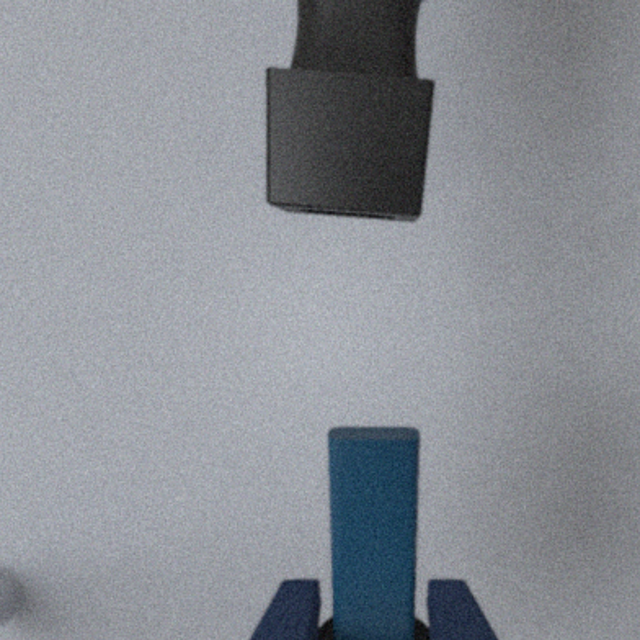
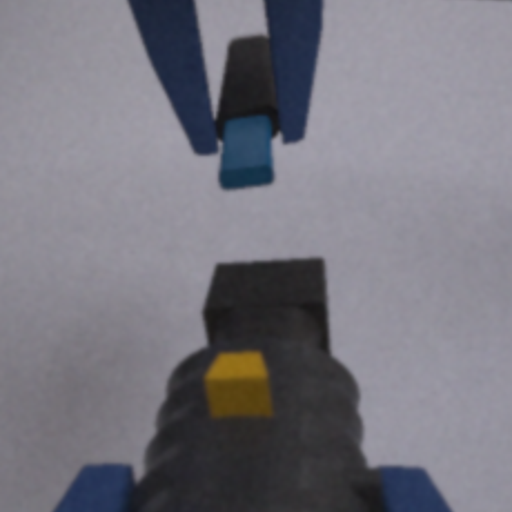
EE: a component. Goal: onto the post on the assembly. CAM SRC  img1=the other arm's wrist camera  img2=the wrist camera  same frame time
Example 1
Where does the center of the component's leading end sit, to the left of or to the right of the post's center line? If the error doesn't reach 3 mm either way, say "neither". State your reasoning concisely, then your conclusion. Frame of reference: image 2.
Leading end at (272, 289), post at (246, 178)
Gap along the axis ≈ 28.8 mm
Pushed straight on, it lands at (268, 214)
Its miss has a component of 22.1 px to the right
Scale that way ≈ 4.48 px/mm
Offset = 22.1 / 4.48 = 4.9 mm
Answer: right
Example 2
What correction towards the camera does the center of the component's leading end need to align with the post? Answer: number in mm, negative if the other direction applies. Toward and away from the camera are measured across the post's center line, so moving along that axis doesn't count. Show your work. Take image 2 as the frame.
Image 2: leading end at (272, 289), post at (246, 178)
Image 1: leading end at (347, 214), post at (373, 432)
Let g be the gap along the axis, d the offset away from image 2's camera, and s the offset to the right in image 2
s ≈ 4.9 mm
In image 2 it looks 20.2 mm out along the axis: 0.42 g + 0.91 d - 0.04 s = 20.2
In image 1 it looks 30.4 mm out along the axis: 0.94 g + 0.34 d + 0.05 s = 30.4
Solving: g = 28.8 mm, d = 9.1 mm
Answer: 9.1
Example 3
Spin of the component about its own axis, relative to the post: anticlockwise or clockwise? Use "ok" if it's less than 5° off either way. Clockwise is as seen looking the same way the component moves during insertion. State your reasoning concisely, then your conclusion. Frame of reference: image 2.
Across its leading end, its midline runs from (219, 291) to (327, 286)
Matched to the post, that would run from (219, 293) to (327, 284)
So it's rolled about 2° clockwise
Answer: ok
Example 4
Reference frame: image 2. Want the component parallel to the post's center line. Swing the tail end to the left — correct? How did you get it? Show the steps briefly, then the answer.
Leading end at (272, 289)
30 mm back along its center line: (260, 406)
If it were straight, that would be at (278, 416)
The difference has a component of 18.1 px to the left
At about 7.25 px/mm, that's 18.1 / 7.25 = 2.5 mm
Its tail end leans asin(2.5 / 30) = 5° that way, so its leading end points to the right
Answer: no
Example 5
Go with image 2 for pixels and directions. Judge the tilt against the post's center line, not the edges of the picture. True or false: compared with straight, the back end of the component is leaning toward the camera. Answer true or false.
true
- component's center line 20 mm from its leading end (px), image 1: (356, 41)
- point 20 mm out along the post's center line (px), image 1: (373, 278)
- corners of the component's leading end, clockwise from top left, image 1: (264, 203), (422, 216), (416, 222), (287, 212)
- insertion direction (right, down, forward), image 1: [0.00, 0.97, 0.25]
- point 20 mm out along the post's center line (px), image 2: (245, 222)
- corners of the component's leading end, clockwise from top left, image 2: (214, 262), (325, 255), (329, 314), (223, 319)
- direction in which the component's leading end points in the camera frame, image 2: [0.10, -0.44, 0.89]
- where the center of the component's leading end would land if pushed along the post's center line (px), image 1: (350, 411)
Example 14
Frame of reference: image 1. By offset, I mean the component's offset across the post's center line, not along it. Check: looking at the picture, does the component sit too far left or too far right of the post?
Too far left
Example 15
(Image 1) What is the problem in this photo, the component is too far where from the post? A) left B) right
A
